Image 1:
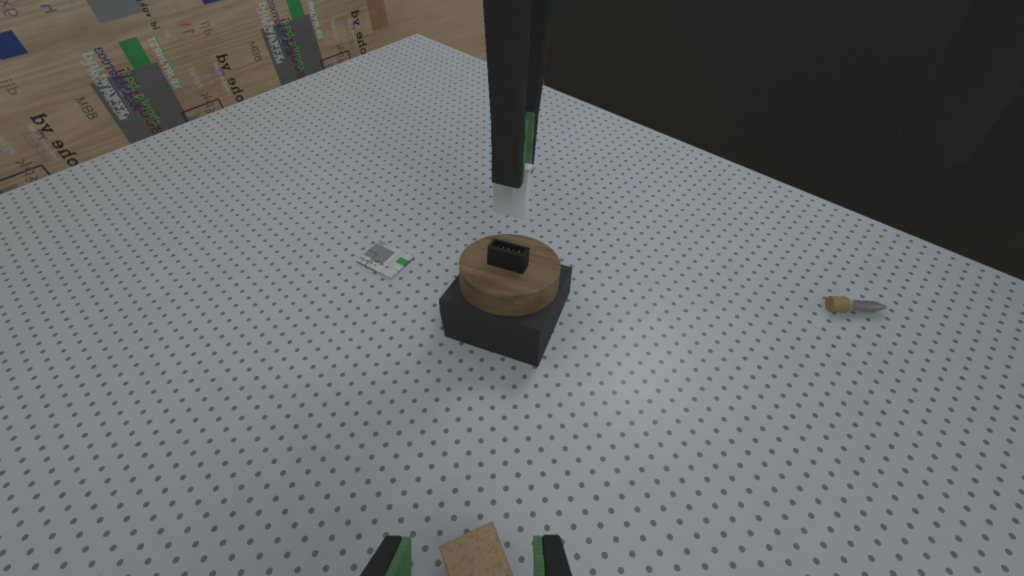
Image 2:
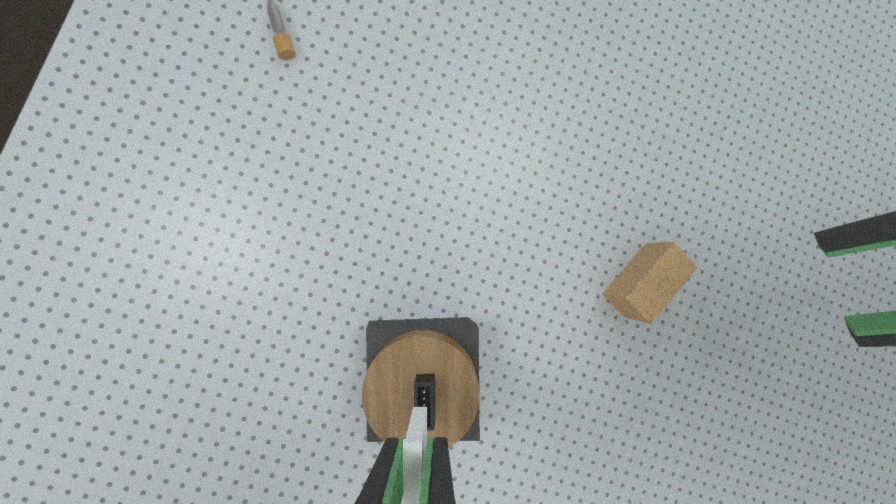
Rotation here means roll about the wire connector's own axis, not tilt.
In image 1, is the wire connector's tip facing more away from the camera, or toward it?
away
